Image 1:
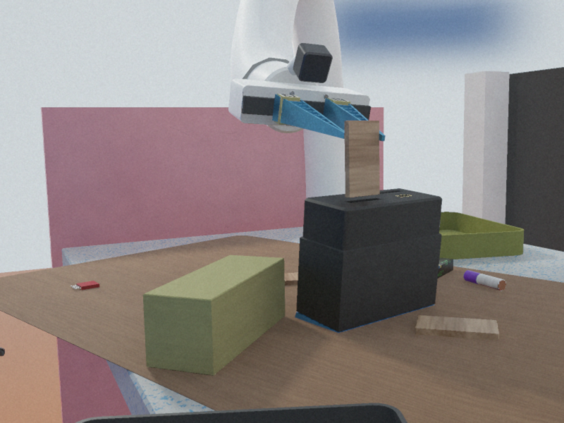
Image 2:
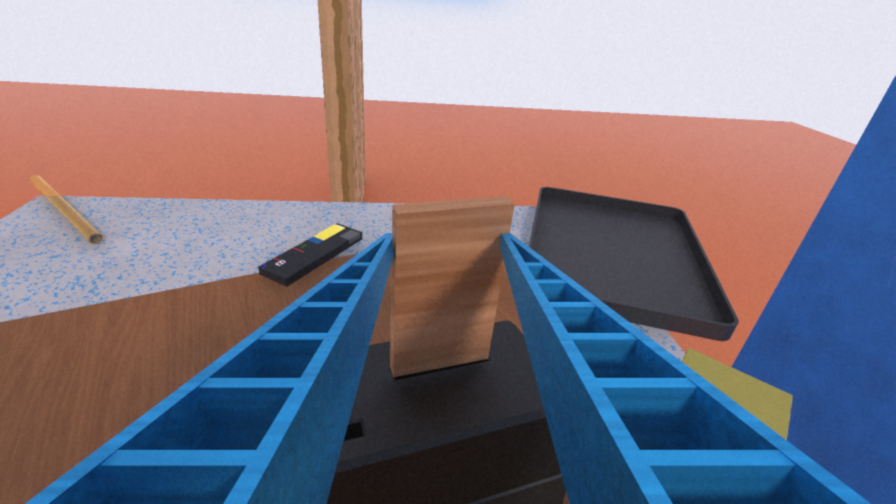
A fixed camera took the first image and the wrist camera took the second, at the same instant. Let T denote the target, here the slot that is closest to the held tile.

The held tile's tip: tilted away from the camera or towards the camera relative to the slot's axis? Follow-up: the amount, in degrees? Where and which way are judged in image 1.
4° towards
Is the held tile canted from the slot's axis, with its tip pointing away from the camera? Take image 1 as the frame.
no
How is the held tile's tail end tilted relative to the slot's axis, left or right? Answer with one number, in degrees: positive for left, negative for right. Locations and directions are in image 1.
4
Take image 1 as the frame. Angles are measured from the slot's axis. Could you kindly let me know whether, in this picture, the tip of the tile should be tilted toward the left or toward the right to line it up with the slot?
The tip should be tilted toward the left.
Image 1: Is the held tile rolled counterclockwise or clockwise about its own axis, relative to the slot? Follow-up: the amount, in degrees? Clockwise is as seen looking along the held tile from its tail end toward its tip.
1° clockwise
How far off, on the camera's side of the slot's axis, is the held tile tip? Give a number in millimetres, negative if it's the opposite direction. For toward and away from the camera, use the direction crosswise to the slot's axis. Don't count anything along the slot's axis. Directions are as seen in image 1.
-2.8
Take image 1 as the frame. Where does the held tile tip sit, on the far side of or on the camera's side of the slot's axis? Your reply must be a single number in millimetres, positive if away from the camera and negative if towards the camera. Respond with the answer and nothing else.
2.8
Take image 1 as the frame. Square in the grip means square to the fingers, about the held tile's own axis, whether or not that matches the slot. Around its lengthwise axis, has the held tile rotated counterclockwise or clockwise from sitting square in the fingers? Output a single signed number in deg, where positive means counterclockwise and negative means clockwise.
19
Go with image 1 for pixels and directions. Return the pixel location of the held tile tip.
[362, 195]
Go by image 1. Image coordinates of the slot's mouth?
[363, 200]
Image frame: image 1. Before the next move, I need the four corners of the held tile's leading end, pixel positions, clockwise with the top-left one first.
[345, 197], [375, 194], [379, 194], [349, 197]
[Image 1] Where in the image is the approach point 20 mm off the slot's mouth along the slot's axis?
[365, 174]
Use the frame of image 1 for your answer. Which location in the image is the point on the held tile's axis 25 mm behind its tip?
[362, 162]
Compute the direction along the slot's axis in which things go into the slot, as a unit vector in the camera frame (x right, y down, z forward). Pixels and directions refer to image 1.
[-0.04, 0.98, 0.20]
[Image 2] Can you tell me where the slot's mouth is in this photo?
[441, 363]
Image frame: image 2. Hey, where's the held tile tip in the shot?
[439, 362]
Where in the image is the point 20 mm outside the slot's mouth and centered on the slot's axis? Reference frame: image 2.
[443, 313]
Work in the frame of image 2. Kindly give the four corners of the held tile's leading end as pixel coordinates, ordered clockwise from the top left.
[389, 366], [482, 349], [487, 359], [393, 377]
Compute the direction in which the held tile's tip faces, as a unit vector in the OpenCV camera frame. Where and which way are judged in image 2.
[-0.08, 0.85, 0.52]
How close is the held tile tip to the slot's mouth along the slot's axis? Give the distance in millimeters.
2.9 mm
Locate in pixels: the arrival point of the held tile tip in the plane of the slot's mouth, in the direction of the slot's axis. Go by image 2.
[439, 369]
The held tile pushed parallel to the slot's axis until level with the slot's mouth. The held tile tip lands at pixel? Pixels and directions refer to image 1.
[362, 199]
